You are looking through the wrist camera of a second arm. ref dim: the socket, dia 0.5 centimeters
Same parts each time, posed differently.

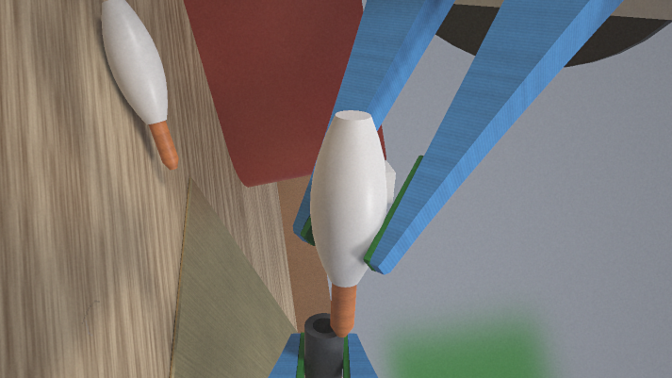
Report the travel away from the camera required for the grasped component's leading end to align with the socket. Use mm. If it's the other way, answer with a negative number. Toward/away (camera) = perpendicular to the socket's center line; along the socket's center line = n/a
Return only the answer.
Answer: 2.6

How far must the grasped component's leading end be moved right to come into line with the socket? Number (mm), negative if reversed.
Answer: -3.5
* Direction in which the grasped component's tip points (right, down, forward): [-0.03, 0.84, 0.54]

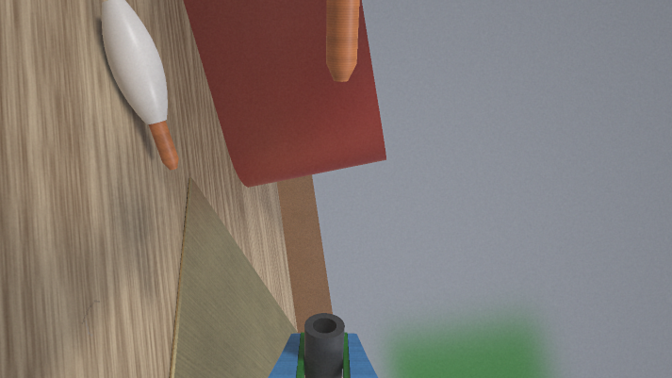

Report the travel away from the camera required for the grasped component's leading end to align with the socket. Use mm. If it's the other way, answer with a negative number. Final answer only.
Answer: -2.7

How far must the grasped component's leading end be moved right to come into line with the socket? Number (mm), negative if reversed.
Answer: -1.5
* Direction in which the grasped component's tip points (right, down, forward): [-0.02, 0.85, 0.52]

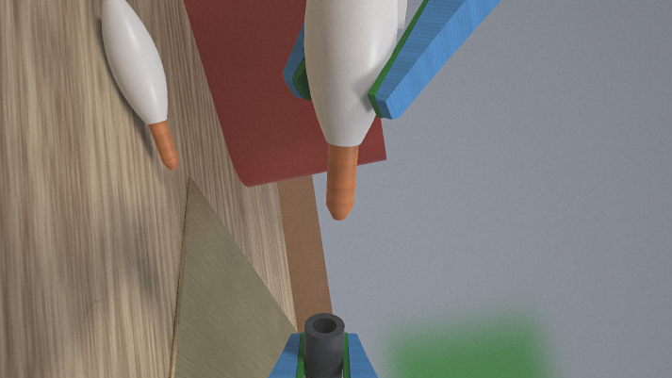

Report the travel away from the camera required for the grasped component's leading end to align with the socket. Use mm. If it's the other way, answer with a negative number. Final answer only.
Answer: 2.4

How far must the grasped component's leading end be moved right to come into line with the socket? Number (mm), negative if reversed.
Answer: -2.0
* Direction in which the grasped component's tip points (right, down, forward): [-0.05, 0.84, 0.54]
